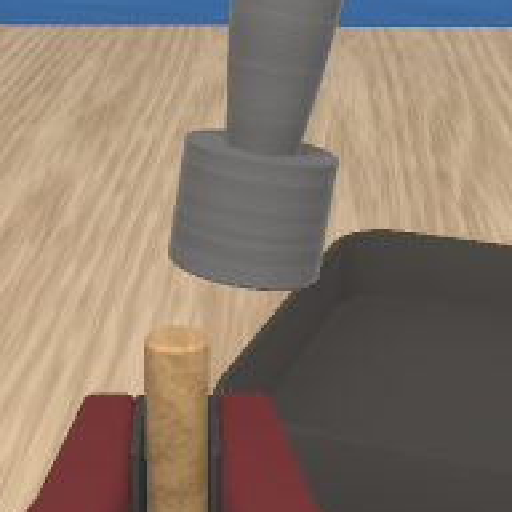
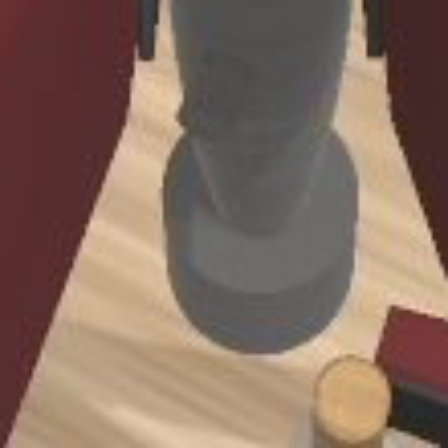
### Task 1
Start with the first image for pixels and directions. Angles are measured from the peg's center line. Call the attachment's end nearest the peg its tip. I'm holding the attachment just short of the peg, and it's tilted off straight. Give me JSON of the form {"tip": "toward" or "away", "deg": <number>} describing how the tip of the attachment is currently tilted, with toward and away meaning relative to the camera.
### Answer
{"tip": "toward", "deg": 2.4}

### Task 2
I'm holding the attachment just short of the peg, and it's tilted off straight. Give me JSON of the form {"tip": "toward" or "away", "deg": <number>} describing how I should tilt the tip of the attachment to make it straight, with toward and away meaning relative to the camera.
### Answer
{"tip": "away", "deg": 2.4}

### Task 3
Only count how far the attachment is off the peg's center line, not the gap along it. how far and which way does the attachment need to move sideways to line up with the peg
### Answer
6.3 mm left

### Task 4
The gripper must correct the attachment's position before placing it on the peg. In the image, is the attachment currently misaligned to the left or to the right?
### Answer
To the right

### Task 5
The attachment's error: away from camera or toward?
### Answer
Away from the camera.

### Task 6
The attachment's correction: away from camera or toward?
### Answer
Toward the camera.

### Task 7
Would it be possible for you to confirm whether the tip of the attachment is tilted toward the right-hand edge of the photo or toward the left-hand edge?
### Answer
It is tilted toward the left-hand edge.

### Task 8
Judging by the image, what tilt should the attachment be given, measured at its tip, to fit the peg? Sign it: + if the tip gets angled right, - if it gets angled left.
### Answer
8.5°

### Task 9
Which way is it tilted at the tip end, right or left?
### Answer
left
